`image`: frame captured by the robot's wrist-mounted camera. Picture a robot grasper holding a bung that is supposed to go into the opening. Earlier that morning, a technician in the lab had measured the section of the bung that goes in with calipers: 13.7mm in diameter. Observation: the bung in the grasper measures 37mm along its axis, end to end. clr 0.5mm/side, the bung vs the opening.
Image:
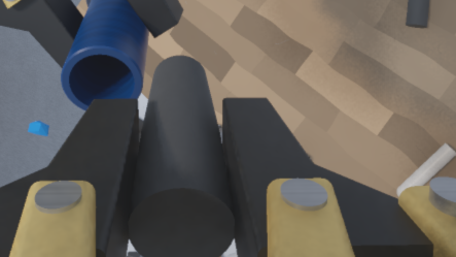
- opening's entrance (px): [101, 82]
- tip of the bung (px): [179, 78]
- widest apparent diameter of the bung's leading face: 53 px
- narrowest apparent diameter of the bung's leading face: 45 px
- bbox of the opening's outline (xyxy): [69, 54, 134, 109]
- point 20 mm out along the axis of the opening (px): [84, 147]
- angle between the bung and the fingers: 12°
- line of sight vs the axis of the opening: 36°
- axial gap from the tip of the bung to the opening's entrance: 4.5 mm
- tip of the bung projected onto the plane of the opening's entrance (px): [179, 66]
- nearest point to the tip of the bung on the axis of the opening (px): [98, 94]
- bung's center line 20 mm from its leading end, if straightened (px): [180, 147]
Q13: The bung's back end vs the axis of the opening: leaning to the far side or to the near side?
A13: near side
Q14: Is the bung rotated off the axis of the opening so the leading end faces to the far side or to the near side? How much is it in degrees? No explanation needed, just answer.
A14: 2° to the far side
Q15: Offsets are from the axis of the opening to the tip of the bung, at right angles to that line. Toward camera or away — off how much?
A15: 6.6 mm toward the camera.
